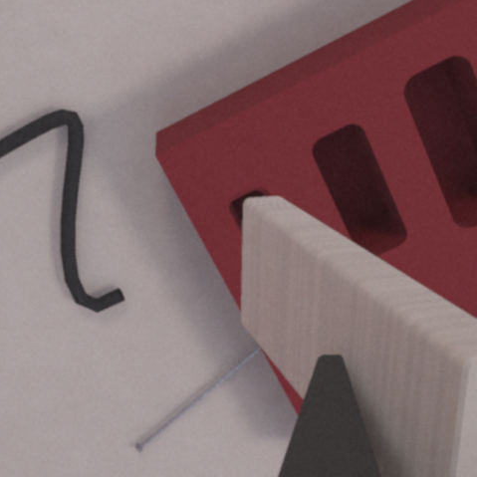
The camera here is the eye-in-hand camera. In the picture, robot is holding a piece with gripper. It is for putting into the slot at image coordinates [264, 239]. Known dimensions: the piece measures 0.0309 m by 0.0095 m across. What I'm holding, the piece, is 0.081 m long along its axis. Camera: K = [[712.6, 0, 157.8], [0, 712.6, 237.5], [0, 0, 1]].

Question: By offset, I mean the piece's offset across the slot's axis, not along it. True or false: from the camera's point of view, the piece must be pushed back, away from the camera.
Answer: True
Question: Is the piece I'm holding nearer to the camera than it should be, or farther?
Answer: It's nearer than it should be.
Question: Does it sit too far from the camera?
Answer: No.
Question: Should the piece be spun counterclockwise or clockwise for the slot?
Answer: Counterclockwise
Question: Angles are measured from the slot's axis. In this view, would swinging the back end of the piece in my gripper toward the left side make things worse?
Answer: No
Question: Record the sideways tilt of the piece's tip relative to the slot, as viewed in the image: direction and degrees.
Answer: Left, 14°
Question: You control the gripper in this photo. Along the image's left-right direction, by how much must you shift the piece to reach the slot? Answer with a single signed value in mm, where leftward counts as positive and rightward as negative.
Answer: -3.0 mm
